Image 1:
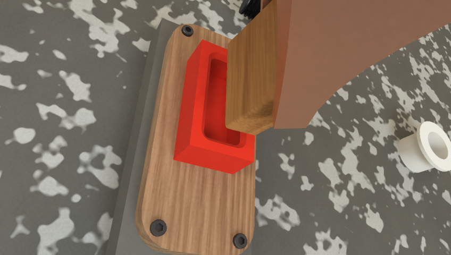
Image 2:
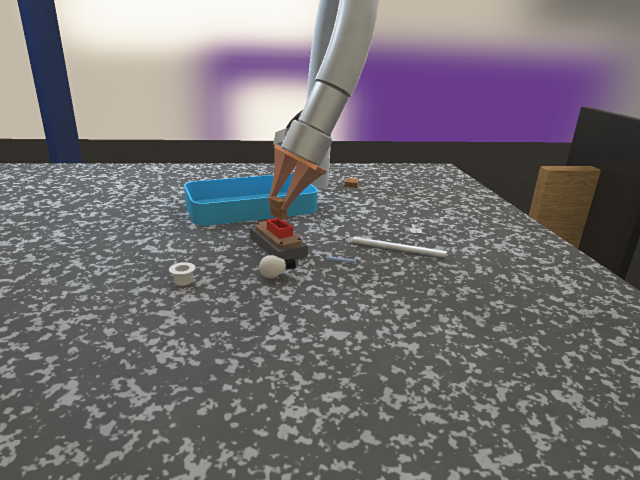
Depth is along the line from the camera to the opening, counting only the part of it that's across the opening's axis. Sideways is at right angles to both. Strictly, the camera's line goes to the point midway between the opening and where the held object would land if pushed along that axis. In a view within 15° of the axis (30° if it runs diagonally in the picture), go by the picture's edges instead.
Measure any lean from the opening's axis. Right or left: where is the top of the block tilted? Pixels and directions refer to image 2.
left
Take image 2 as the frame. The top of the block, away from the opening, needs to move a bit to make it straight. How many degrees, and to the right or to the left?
5° to the right
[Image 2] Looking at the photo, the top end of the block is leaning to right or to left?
left
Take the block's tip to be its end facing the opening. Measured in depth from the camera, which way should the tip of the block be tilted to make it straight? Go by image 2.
Away from the camera
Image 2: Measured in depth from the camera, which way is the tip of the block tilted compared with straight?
Toward the camera
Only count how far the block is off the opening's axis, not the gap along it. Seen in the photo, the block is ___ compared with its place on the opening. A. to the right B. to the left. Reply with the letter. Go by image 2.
B
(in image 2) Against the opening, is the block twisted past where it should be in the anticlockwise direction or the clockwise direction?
anticlockwise
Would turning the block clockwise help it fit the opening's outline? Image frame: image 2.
Yes.
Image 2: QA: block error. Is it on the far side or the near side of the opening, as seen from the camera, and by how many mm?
Far side, 1.4 mm
